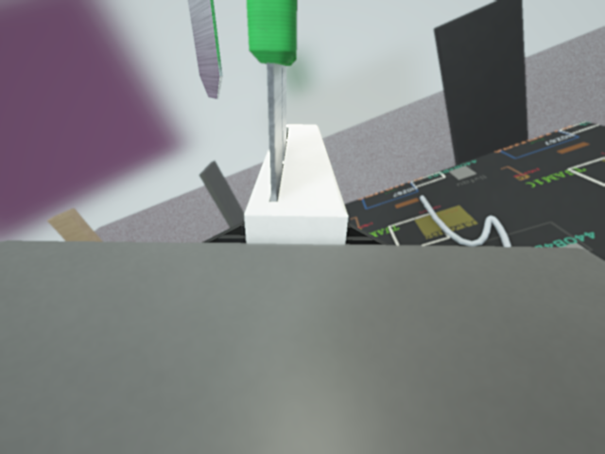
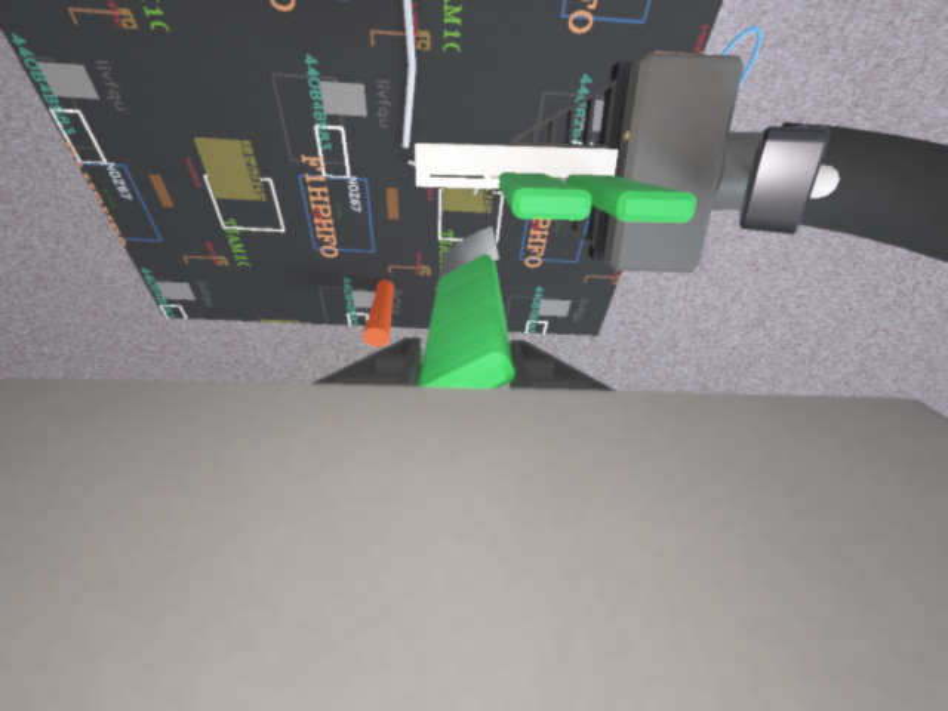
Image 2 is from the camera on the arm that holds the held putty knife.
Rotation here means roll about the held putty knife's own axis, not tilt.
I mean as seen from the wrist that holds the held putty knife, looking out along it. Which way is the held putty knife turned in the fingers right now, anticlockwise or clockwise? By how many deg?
30.5° anticlockwise
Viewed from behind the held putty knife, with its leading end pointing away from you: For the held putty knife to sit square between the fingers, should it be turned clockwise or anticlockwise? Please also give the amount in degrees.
30.5° clockwise
